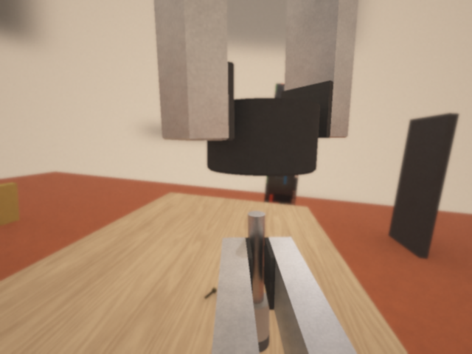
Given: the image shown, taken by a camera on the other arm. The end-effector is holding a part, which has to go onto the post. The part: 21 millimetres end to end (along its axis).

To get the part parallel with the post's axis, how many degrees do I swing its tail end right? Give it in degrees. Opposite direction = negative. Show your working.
Leading end at [260, 169]
20 mm back along its center line: [261, 110]
If it were straight, that would be at [261, 110]
The difference has a component of 0.7 px right
At about 2.97 px/mm, that's 0.7 / 2.97 = 0.2 mm
Its tail end leans asin(0.2 / 20) = 1° that way, so its leading end points left
Answer: -1
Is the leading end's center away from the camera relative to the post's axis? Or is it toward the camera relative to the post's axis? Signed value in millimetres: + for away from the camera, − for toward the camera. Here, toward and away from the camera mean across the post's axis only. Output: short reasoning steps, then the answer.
Leading end at [260, 169], post at [256, 213]
Gap along the axis ≈ 24.4 mm
Pushed straight on, it lands at [259, 234]
Its miss has a component of 20.0 px toward the camera
Scale that way ≈ 0.89 px/mm
Offset = 20.0 / 0.89 = 22.5 mm
Answer: -22.5
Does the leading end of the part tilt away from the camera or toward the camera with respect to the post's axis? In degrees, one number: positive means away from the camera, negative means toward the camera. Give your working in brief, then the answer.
If it were straight, the part would be seen about 82° from end-on
It's seen about 84° from end-on
Its tail end leans 84 - 82 = 2° away from the camera, so its leading end points toward the camera
Answer: -2
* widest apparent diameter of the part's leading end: 109 px
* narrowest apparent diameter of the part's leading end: 12 px
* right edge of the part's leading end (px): [314, 170]
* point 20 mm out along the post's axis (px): [256, 171]
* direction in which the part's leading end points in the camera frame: [-0.01, 0.99, 0.15]
